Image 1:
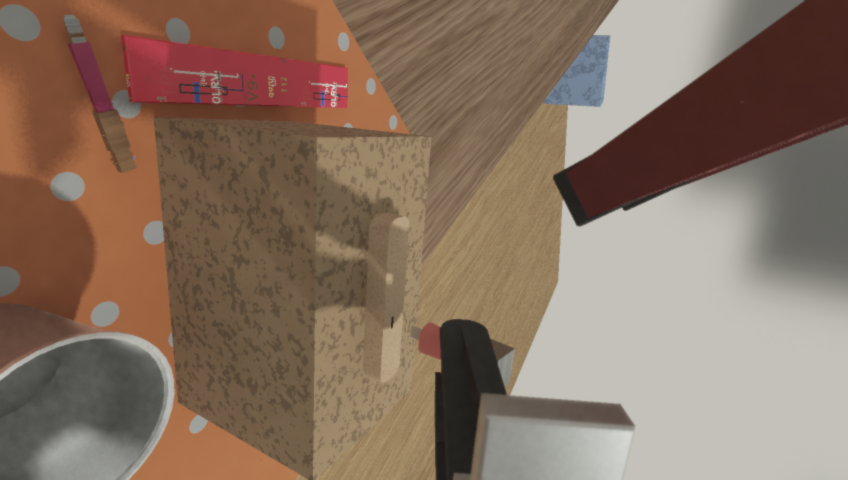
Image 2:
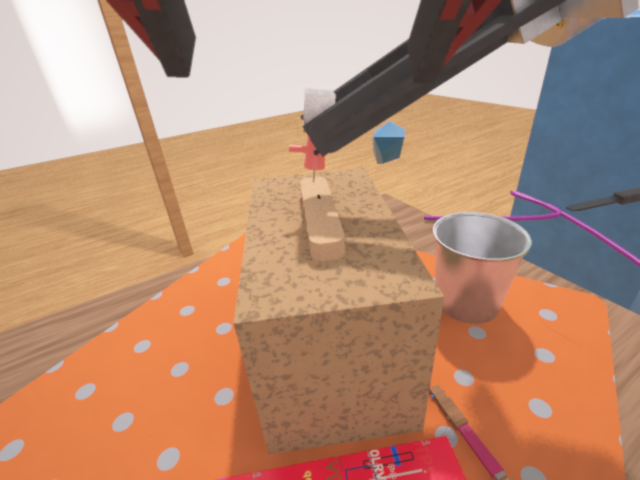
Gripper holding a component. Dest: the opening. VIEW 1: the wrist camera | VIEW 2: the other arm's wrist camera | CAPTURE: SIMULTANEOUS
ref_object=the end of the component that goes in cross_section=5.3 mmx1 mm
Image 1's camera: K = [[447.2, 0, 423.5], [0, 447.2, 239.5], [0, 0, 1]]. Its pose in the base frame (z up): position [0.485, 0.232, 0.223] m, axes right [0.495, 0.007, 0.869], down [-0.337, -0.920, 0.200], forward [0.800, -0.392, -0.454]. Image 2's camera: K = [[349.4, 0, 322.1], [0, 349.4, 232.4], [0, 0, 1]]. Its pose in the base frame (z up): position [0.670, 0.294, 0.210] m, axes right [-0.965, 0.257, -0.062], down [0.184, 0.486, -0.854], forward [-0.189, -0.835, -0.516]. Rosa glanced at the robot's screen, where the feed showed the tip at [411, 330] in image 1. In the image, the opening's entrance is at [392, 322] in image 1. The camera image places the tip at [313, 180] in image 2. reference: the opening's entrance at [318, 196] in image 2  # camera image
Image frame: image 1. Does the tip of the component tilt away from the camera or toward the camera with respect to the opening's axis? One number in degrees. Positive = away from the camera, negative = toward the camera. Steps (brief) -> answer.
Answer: Tip at [411, 330]
30 mm back along its center line: [466, 355]
If it were straight, that would be at [471, 351]
The difference has a component of 2.6 px toward the camera
At about 0.73 px/mm, that's 2.6 / 0.73 = 3.6 mm
Its rear end leans asin(3.6 / 30) = 7° that way, so its tip points away from the camera
Final answer: 7

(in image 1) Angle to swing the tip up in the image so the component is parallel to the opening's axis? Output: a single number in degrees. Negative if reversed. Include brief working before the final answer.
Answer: Tip at [411, 330]
30 mm back along its center line: [466, 355]
If it were straight, that would be at [471, 351]
The difference has a component of 5.5 px down in the image
At about 2.42 px/mm, that's 5.5 / 2.42 = 2.3 mm
Its rear end leans asin(2.3 / 30) = 4° that way, so its tip points up in the image
Final answer: -4

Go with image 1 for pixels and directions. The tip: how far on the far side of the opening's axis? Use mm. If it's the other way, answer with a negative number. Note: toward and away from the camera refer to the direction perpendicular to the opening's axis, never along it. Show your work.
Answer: Image 1: tip at [411, 330], opening at [392, 322]
Image 2: tip at [313, 180], opening at [318, 196]
Let g be the gap along the axis, d the offset away from image 1's camera, and s the offset downward in image 1
s ≈ 0.8 mm
In image 1 it looks 9.5 mm out along the axis: 0.88 g + 0.47 d = 9.5
In image 2 it looks -2.5 mm across the axis (right is positive): -0.9 d + 0.44 s = -2.5
Solving: g = 9.1 mm, d = 3.2 mm
Final answer: 3.2
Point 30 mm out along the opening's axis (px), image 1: [450, 342]
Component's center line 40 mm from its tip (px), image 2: [318, 107]
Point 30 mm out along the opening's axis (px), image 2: [315, 145]
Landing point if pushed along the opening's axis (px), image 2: [314, 195]
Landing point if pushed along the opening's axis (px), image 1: [394, 325]

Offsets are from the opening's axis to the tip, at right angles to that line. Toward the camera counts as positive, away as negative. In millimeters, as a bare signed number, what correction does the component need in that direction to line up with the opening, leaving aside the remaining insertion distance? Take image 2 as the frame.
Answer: 2.2
